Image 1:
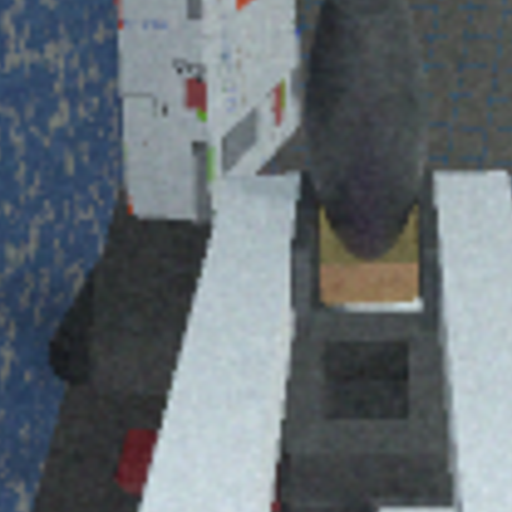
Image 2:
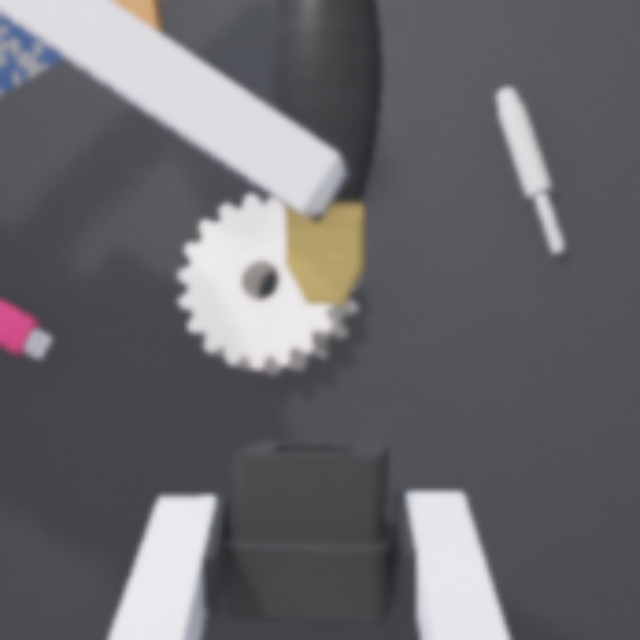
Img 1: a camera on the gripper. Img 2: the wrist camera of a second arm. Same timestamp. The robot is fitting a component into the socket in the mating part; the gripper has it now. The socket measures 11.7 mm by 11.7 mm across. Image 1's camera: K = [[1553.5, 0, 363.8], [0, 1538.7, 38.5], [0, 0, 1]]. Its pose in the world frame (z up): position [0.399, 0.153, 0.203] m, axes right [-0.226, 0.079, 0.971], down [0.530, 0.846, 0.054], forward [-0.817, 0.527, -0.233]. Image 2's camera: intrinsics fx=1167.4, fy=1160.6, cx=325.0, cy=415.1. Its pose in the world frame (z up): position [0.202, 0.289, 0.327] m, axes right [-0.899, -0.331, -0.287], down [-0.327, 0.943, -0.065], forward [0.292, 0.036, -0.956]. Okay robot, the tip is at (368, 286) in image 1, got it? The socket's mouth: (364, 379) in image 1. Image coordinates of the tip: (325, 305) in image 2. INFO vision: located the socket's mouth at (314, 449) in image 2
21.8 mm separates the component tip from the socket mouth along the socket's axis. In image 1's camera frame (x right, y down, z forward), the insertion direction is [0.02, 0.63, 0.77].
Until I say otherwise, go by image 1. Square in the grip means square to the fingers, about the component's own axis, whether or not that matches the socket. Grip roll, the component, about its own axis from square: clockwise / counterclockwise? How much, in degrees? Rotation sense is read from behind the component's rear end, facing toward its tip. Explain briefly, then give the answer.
Across its tip, its midline runs from (348, 287) to (389, 286)
Square in the fingers, that would run from (348, 286) to (389, 286)
So it's rolled about 2° counterclockwise
So: Counterclockwise, 2°
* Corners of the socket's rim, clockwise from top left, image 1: (321, 340), (407, 339), (409, 419), (320, 420)
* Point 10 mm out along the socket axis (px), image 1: (363, 343)
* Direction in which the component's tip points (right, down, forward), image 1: [0.01, 0.63, 0.77]
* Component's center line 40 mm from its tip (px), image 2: (326, 34)
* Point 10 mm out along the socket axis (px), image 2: (315, 383)
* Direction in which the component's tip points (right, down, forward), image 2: [-0.01, 1.00, 0.08]
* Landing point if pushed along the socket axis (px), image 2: (324, 449)
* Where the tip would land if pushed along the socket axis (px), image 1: (371, 369)
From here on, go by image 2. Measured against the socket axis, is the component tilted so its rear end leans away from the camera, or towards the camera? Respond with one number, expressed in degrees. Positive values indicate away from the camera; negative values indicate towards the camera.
-1
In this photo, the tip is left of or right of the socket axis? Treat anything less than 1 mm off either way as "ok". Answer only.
Right
